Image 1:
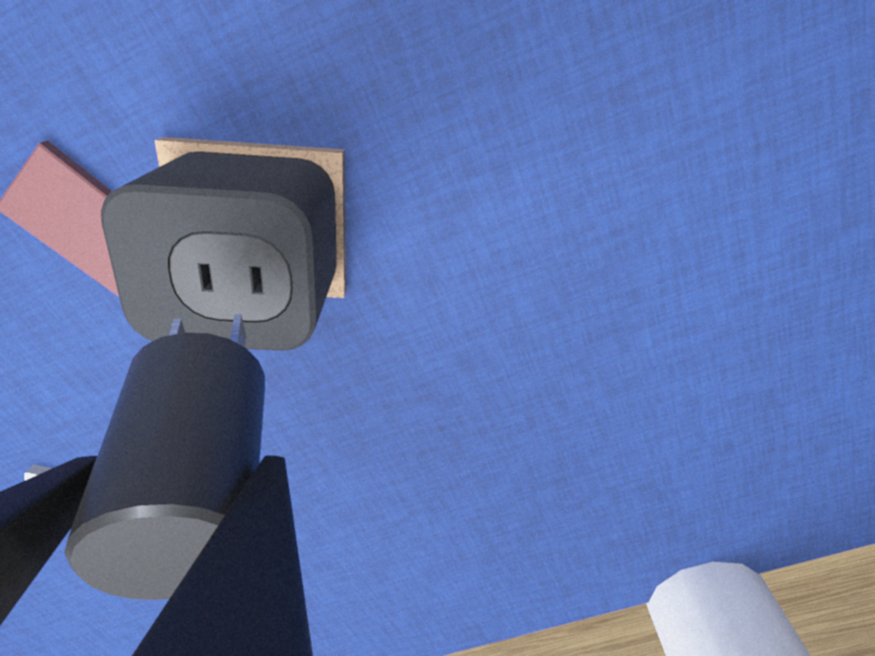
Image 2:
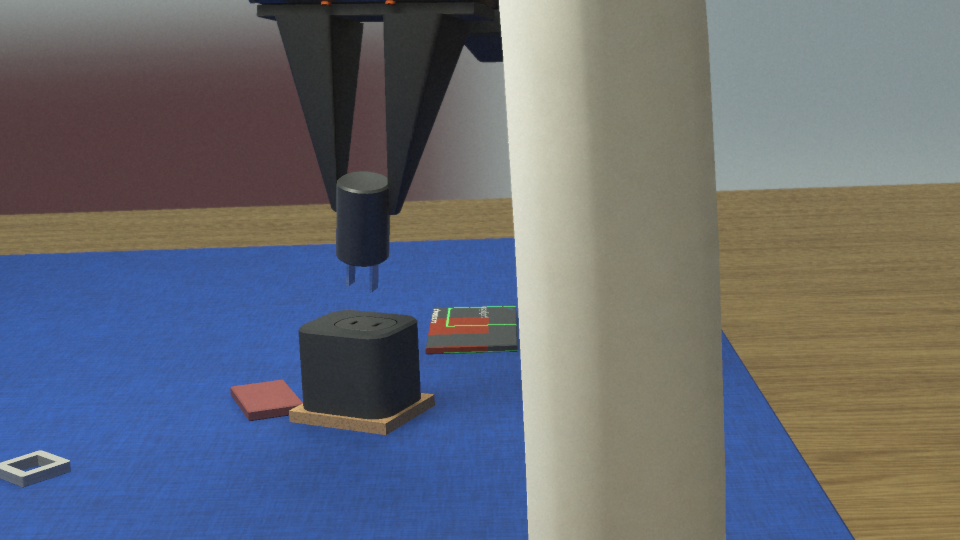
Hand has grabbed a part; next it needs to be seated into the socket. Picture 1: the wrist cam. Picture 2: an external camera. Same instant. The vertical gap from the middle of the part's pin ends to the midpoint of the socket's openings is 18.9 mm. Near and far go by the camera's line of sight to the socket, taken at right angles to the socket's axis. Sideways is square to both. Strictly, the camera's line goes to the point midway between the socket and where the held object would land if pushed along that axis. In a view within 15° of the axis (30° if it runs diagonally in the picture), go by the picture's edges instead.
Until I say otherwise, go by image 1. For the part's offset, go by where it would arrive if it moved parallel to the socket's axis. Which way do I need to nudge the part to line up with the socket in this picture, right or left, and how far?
Left, 2.8 mm
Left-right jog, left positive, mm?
2.8 mm
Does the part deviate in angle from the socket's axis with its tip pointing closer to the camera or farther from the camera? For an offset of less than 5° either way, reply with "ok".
ok
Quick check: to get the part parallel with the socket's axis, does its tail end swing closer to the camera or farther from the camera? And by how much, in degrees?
1° closer
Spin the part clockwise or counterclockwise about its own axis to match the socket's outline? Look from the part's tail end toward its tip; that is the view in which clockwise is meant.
clockwise
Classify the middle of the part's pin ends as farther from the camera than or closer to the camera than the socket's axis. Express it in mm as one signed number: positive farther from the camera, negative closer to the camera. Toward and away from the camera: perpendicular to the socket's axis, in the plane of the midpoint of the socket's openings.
+2.0
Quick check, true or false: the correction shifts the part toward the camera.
True
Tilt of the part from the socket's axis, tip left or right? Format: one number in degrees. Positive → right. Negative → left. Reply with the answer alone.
-14
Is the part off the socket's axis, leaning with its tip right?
no
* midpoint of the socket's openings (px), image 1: (231, 279)
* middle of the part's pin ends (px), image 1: (211, 326)
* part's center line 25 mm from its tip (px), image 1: (194, 407)
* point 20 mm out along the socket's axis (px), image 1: (202, 315)
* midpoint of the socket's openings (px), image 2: (365, 323)
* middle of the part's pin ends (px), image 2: (362, 287)
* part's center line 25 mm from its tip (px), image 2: (362, 240)
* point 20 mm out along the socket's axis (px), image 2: (363, 283)
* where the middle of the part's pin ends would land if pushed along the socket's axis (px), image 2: (364, 325)
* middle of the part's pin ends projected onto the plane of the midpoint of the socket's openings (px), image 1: (236, 290)
